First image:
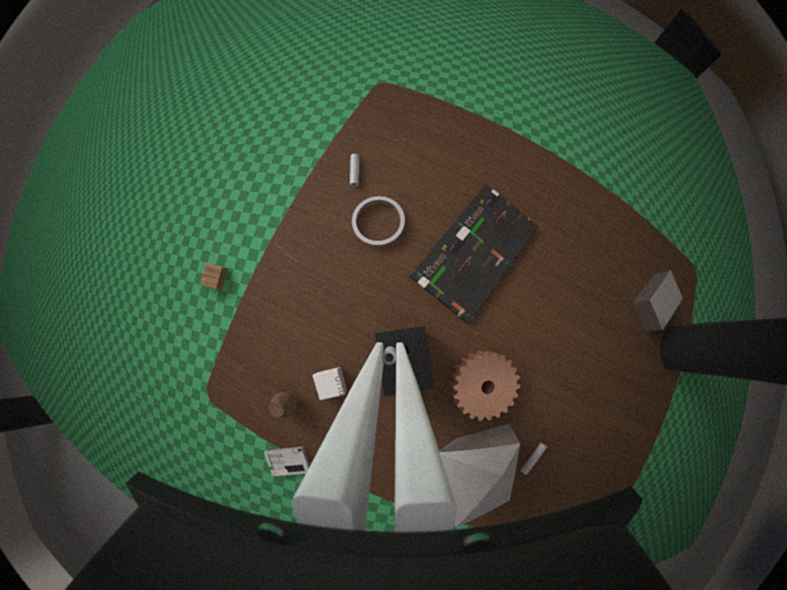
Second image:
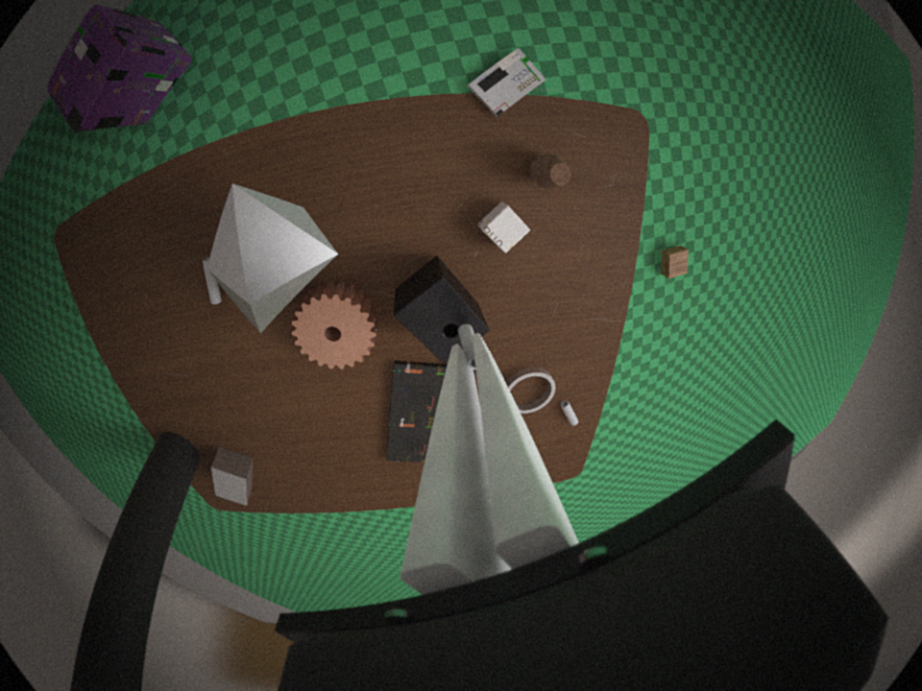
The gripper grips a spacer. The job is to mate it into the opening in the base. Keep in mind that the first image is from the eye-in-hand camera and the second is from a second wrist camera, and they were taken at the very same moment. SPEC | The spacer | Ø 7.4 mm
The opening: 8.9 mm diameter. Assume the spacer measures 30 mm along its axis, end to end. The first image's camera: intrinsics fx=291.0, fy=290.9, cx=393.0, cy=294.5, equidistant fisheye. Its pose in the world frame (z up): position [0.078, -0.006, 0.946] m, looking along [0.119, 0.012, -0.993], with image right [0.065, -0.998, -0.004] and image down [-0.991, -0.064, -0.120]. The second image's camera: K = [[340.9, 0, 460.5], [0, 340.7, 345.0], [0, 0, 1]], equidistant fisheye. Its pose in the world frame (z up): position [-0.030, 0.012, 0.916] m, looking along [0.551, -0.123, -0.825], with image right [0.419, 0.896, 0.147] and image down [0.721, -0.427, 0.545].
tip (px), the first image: (390, 352)
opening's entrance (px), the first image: (402, 351)
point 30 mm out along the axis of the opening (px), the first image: (404, 355)
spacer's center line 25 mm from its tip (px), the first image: (389, 356)
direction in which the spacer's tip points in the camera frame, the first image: [0.01, 0.11, 0.99]
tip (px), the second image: (465, 330)
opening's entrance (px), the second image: (451, 331)
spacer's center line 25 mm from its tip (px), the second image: (473, 357)
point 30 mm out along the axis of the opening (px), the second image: (459, 364)
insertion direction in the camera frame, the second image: [-0.15, -0.55, 0.83]
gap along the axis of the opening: 6.3 mm
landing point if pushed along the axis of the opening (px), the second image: (463, 324)
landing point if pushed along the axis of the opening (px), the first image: (390, 351)

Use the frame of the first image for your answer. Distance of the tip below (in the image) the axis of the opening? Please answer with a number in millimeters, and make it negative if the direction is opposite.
0.1

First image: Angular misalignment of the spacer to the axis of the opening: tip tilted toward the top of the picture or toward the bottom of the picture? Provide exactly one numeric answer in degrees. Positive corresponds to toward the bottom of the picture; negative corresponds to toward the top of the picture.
-1

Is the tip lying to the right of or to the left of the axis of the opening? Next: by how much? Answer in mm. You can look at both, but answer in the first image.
left, 7.7 mm

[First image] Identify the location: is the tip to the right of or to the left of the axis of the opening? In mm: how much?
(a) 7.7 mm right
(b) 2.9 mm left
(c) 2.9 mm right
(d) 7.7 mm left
d
